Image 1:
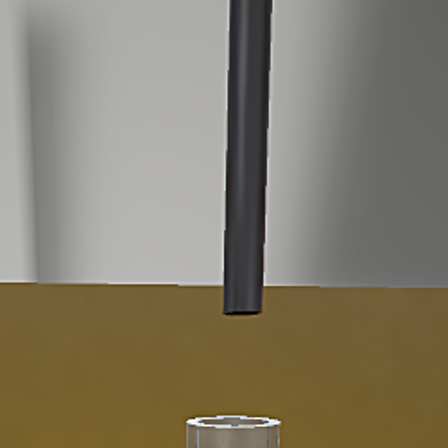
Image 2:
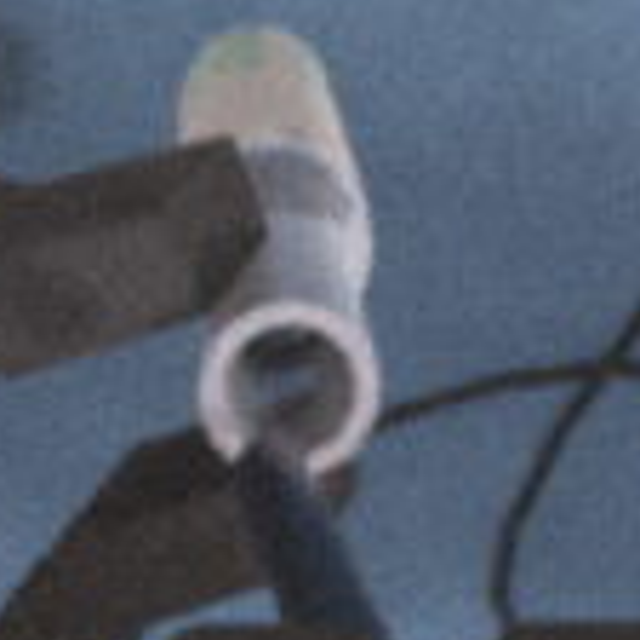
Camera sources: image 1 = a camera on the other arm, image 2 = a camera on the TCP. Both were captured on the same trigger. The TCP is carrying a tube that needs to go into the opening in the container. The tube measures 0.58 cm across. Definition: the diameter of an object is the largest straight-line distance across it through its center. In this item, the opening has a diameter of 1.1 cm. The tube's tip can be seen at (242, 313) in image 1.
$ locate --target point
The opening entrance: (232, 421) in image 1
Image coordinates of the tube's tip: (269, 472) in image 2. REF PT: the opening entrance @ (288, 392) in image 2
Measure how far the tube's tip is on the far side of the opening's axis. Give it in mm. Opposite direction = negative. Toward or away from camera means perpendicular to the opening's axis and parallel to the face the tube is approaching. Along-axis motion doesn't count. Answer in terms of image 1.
-2
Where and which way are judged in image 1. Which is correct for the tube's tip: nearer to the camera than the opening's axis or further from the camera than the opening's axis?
nearer
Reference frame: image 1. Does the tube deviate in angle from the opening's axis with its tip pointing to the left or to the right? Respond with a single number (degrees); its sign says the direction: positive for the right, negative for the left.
0
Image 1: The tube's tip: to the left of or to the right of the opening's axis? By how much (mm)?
right, 1 mm
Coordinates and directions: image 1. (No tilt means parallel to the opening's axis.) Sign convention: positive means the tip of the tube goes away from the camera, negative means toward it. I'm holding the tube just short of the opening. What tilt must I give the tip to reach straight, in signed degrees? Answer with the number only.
5
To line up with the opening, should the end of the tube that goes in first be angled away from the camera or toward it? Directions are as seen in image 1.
away
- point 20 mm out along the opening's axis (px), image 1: (237, 286)
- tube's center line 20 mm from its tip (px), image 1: (246, 168)
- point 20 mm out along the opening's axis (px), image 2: (298, 471)
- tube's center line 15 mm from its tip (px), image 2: (295, 535)
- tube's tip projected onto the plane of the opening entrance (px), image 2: (264, 408)
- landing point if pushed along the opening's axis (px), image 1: (238, 423)
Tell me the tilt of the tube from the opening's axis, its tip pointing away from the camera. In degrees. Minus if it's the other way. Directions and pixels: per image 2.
1
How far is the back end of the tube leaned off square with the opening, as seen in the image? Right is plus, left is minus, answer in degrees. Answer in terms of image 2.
5°
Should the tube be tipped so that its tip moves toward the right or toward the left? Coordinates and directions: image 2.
Its tip should move toward the right.
